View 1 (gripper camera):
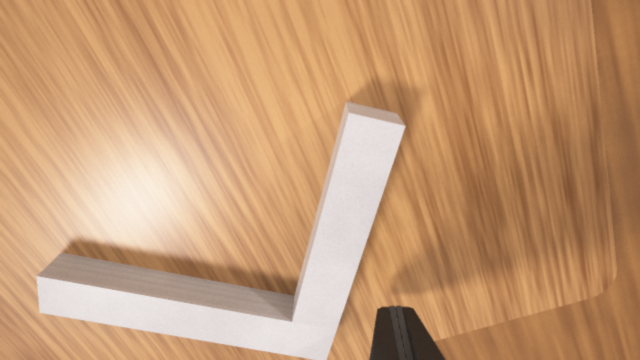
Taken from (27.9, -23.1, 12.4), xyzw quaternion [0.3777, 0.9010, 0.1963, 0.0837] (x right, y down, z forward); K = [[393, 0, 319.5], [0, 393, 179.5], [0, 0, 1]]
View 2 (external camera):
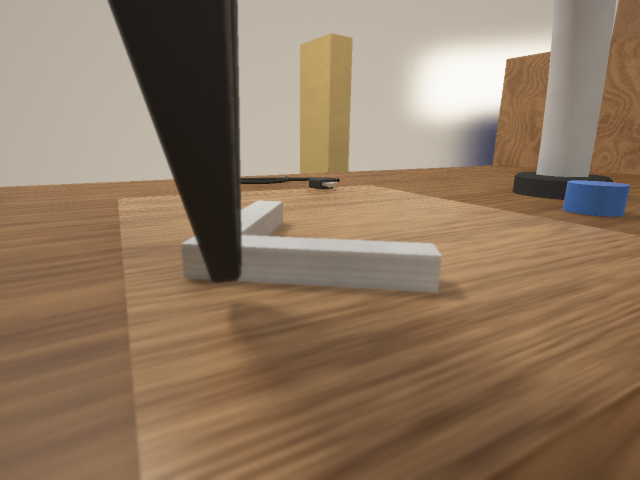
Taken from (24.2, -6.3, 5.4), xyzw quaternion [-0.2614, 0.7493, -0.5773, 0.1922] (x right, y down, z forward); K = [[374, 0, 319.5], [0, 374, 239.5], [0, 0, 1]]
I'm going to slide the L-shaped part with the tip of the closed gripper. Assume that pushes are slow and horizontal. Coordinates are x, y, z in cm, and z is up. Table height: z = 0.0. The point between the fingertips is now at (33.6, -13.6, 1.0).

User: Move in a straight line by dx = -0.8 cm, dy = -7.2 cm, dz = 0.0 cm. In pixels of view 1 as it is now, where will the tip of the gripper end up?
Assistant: (264, 175)

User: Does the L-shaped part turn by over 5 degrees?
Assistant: Yes.
